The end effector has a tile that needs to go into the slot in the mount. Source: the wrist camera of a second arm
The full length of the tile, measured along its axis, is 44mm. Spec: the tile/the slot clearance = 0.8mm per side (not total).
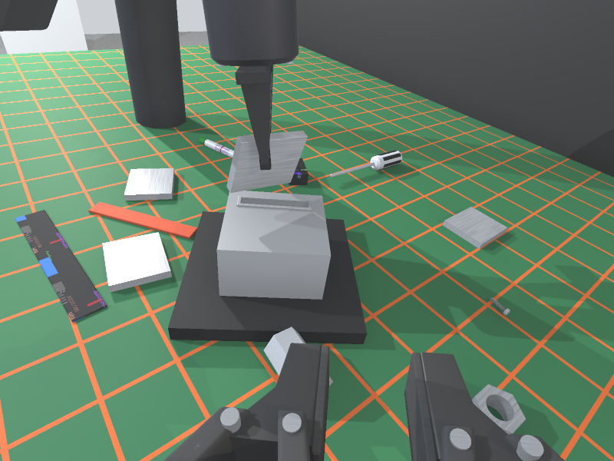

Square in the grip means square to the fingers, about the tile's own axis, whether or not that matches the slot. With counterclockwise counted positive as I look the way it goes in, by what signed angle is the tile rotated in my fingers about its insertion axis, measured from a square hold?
34°
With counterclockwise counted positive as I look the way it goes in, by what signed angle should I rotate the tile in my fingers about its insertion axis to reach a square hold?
-34°
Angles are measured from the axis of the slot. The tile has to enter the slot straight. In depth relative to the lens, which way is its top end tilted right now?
Toward the lens
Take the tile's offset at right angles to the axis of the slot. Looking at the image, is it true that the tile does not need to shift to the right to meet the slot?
No
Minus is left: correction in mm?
12.1 mm
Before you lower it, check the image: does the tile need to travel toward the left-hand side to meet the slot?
No
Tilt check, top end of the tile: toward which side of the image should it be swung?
Left
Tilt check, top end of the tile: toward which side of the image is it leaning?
Right
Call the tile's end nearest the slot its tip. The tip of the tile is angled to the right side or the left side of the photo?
It is angled to the left side.
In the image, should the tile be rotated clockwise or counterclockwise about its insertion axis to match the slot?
clockwise
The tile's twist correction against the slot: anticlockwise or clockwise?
The twist correction is clockwise.
